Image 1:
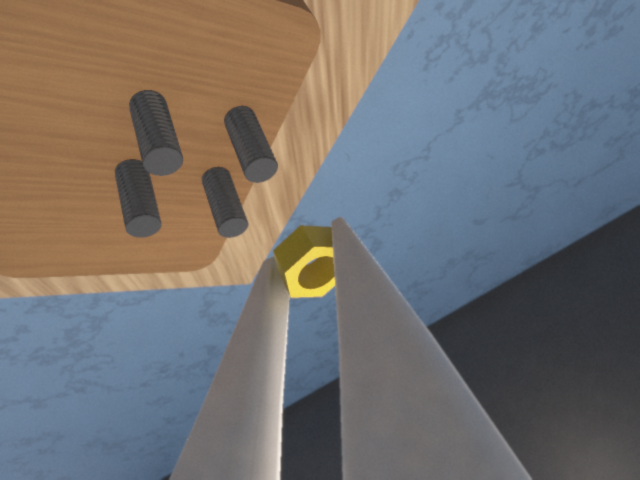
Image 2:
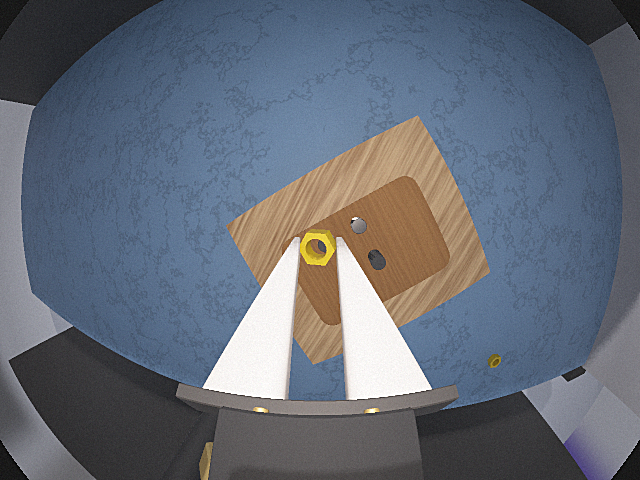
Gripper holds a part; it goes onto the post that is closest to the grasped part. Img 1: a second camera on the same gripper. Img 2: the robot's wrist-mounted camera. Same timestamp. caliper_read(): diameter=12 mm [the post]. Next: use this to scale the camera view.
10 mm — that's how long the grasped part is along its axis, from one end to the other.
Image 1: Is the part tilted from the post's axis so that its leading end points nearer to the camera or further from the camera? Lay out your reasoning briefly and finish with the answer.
Leading end at (304, 250)
10 mm back along its center line: (318, 272)
If it were straight, that would be at (316, 277)
The difference has a component of 3.0 px nearer to the camera
At about 1.61 px/mm, that's 3.0 / 1.61 = 1.9 mm
Its rear end leans asin(1.9 / 10) = 11° that way, so its leading end points further from the camera
Answer: further

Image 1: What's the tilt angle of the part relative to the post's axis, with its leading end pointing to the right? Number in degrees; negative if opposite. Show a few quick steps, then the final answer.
Leading end at (304, 250)
10 mm back along its center line: (318, 272)
If it were straight, that would be at (316, 277)
The difference has a component of 3.5 px to the right
At about 3.43 px/mm, that's 3.5 / 3.43 = 1.0 mm
Its rear end leans asin(1.0 / 10) = 6° that way, so its leading end points to the left
Answer: -6

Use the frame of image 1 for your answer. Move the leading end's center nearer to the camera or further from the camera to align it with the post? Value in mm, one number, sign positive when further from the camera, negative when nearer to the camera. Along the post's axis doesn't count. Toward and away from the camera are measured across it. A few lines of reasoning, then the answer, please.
Leading end at (304, 250), post at (261, 171)
Gap along the axis ≈ 31.7 mm
Pushed straight on, it lands at (272, 177)
Its miss has a component of 9.9 px further from the camera
Scale that way ≈ 2.0 px/mm
Offset = 9.9 / 2.0 = 5.0 mm
Answer: -5.0

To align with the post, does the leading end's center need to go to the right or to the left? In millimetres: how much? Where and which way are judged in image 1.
left, 2.7 mm
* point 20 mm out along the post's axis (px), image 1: (280, 216)
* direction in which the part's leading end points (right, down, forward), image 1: [-0.40, -0.63, 0.67]
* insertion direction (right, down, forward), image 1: [-0.35, -0.78, 0.52]
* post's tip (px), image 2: (325, 245)
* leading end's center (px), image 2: (320, 244)
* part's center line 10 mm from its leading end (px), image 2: (316, 249)
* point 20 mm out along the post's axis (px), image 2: (323, 249)
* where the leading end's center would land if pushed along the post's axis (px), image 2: (324, 237)

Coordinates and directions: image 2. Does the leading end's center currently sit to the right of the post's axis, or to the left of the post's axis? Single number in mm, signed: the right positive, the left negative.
-0.6
